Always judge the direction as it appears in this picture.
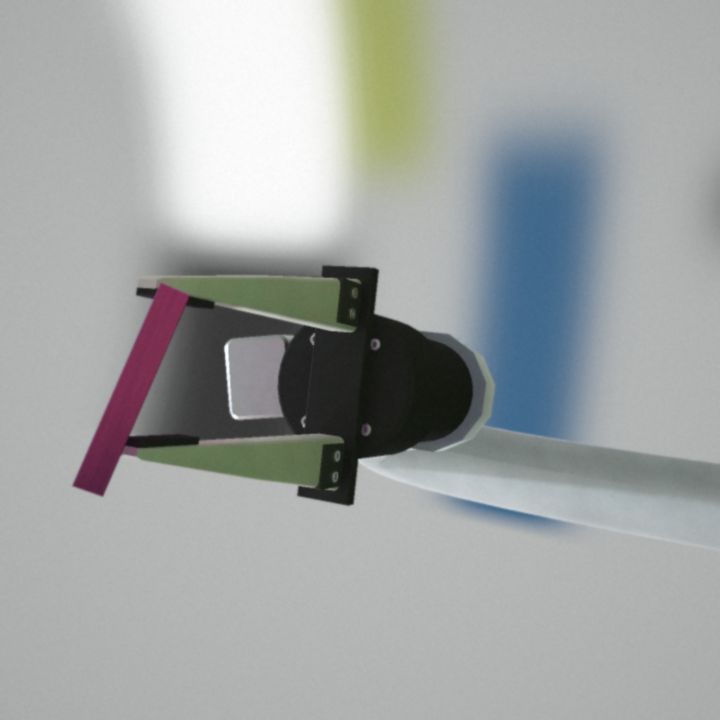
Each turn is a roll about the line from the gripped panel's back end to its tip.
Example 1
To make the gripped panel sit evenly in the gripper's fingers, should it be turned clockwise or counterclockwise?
Counterclockwise
